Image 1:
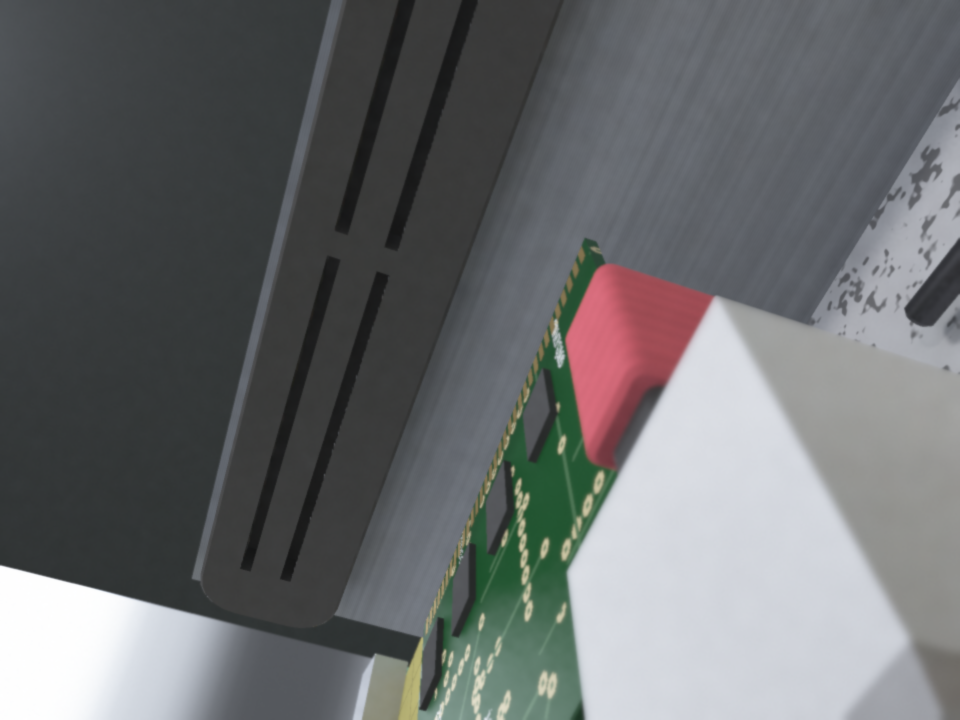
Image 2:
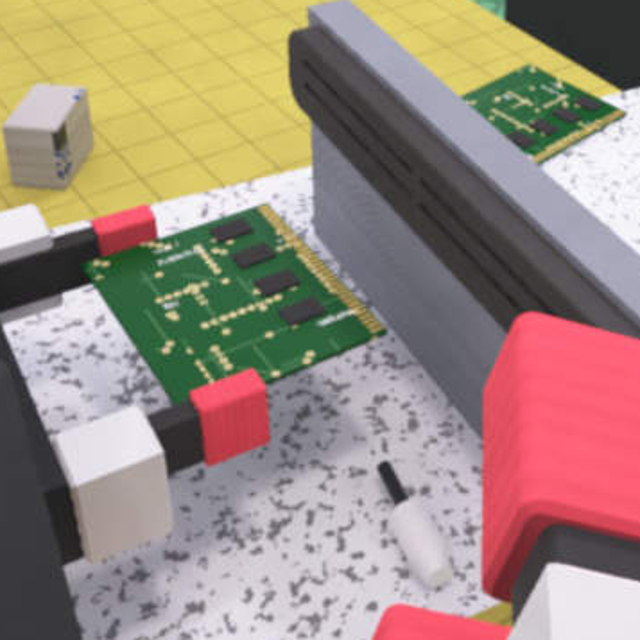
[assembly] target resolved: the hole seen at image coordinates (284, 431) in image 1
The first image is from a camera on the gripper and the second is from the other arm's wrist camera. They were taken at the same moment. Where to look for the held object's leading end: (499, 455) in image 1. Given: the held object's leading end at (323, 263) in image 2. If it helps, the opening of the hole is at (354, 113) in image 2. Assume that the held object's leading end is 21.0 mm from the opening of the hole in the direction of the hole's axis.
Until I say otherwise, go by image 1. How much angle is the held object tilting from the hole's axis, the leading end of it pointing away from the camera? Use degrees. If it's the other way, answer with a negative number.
4
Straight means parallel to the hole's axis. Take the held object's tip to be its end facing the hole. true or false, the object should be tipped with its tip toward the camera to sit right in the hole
true
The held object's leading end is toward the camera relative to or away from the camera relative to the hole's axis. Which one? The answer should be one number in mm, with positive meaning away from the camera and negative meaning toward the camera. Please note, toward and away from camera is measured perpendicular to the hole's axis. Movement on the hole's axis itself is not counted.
-18.5
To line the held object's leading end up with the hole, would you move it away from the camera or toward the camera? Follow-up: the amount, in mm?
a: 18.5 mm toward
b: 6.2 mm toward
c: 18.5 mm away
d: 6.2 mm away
c
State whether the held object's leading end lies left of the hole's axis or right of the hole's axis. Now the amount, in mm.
Right, 33.3 mm
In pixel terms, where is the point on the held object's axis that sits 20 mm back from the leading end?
(504, 547)
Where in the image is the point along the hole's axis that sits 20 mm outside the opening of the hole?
(255, 508)
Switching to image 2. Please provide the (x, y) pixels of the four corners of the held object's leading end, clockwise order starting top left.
(269, 204), (385, 327), (385, 331), (269, 208)
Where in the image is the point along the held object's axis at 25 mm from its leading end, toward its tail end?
(240, 294)
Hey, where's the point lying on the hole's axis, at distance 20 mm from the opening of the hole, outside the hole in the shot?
(289, 130)
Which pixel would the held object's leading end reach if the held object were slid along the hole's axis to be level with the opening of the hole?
(390, 242)
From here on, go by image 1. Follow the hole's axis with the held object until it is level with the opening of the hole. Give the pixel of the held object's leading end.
(499, 378)
